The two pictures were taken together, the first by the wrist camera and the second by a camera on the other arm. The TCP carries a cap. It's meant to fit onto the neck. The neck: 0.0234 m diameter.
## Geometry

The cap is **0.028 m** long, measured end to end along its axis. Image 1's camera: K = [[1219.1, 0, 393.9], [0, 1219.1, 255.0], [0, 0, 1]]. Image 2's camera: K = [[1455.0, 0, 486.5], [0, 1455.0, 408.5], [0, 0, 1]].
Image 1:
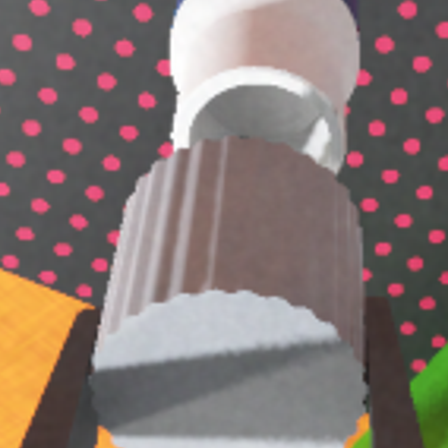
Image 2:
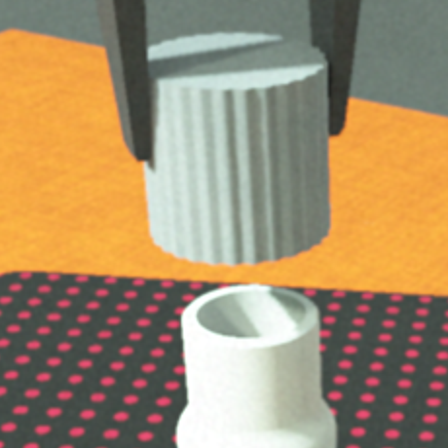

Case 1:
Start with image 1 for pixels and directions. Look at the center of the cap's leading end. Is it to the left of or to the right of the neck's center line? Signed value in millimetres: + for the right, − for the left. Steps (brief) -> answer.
Leading end at [243, 236], neck at [259, 145]
Gap along the axis ≈ 17.2 mm
Pushed straight on, it lands at [249, 159]
Its miss has a component of 9.4 px to the left
Scale that way ≈ 7.43 px/mm
Offset = 9.4 / 7.43 = 1.3 mm
Answer: -1.3
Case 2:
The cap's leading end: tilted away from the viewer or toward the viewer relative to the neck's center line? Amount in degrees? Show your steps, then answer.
Leading end at [243, 236]
20 mm back along its center line: [234, 343]
If it were straight, that would be at [234, 343]
The difference has a component of 0.0 px away from the viewer
At about 6.63 px/mm, that's 0.0 / 6.63 = 0.0 mm
Its rear end leans asin(0.0 / 20) = 0° that way
Answer: 0 degrees
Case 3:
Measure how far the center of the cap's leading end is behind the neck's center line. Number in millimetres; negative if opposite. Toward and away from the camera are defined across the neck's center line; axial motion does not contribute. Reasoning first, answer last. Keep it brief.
Image 1: leading end at [243, 236], neck at [259, 145]
Image 2: leading end at [241, 228], neck at [251, 313]
Let g be the gap along the axis, d the offset away from image 1's camera, and s the offset to the right in image 1
s ≈ -1.3 mm
In image 1 it looks 11.5 mm out along the axis: 0.54 g + 0.84 d + 0.01 s = 11.5
In image 2 it looks 14.2 mm out along the axis: 0.9 g - 0.44 d + 0.08 s = 14.2
Solving: g = 17.2 mm, d = 2.7 mm
Answer: 2.7
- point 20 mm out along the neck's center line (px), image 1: [253, 234]
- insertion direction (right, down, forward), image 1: [-0.05, -0.62, 0.79]
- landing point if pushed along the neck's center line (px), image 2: [246, 320]
